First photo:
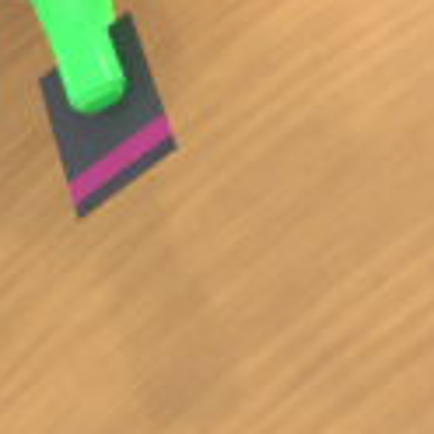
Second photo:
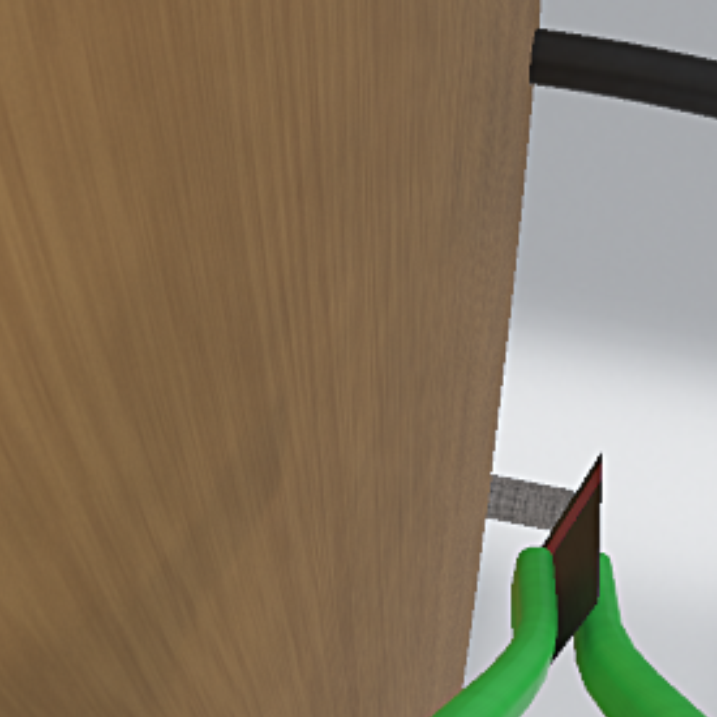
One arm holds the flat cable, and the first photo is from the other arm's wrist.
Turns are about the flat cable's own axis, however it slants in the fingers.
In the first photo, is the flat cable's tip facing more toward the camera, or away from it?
Toward
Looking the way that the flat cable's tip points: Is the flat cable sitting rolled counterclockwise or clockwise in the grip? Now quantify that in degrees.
Clockwise, 16.9°
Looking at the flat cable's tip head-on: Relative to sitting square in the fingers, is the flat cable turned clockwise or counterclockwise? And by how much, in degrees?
Counterclockwise, 16.9°
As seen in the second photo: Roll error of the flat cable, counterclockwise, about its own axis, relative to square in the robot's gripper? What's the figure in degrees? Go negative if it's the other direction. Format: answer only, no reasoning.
-16.9
